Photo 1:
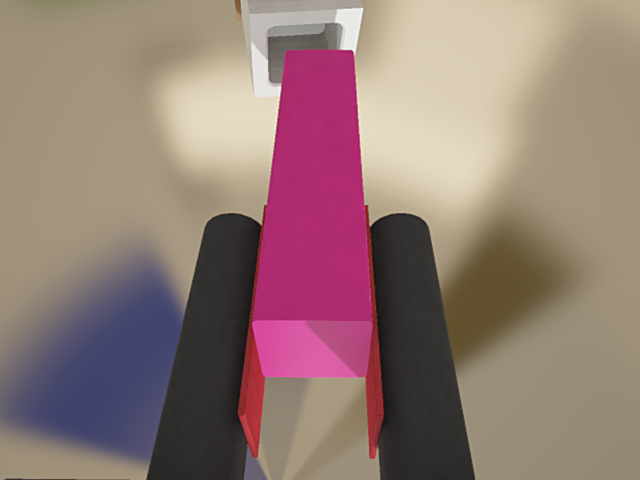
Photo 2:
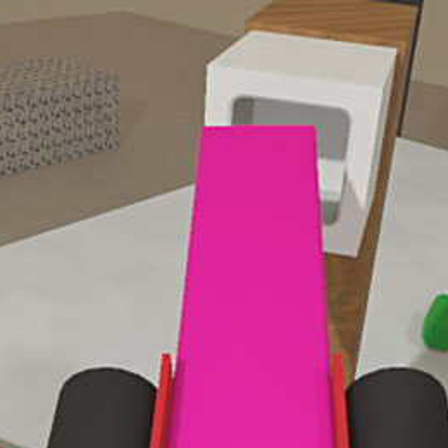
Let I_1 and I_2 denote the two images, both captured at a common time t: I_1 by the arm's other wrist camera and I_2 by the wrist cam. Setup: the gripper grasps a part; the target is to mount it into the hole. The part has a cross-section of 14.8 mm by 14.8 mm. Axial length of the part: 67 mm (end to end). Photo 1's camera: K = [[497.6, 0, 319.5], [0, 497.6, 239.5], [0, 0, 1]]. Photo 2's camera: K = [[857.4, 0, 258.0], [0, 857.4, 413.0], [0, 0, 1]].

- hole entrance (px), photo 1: (304, 56)
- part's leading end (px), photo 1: (320, 81)
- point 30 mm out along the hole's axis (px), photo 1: (328, 163)
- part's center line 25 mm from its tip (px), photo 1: (318, 151)
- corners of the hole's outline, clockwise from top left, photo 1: (267, 28), (344, 23), (336, 80), (268, 85)
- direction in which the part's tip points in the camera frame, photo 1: [0.01, -0.74, 0.67]
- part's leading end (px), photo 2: (259, 175)
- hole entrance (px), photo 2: (285, 164)
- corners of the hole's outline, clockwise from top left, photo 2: (231, 96), (351, 112), (335, 229), (224, 212)
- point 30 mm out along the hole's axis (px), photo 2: (238, 242)
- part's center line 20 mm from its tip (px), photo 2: (256, 270)
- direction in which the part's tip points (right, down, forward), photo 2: [0.01, -0.74, 0.67]
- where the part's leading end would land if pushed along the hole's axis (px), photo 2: (269, 159)
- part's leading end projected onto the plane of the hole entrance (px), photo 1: (314, 56)
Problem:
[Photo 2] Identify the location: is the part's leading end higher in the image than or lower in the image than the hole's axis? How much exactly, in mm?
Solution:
1 mm higher
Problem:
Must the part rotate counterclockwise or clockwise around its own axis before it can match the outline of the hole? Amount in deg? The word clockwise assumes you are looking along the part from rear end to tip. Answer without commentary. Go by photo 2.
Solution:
4° clockwise
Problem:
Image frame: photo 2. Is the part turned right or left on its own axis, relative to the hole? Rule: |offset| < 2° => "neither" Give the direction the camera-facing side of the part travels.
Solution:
left
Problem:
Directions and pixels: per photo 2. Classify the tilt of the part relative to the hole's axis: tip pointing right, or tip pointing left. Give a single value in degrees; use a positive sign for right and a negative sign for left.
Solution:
-10
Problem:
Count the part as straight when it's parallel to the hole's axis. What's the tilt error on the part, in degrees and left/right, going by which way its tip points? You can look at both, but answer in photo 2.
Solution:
10° left
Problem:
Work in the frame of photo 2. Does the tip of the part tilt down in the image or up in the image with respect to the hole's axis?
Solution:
up
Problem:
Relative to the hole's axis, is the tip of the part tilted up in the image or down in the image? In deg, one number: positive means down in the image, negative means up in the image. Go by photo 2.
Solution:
-15
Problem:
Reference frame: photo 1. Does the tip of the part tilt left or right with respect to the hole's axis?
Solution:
right
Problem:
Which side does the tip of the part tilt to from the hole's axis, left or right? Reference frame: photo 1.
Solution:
right
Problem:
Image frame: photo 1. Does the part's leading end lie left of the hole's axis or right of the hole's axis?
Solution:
right
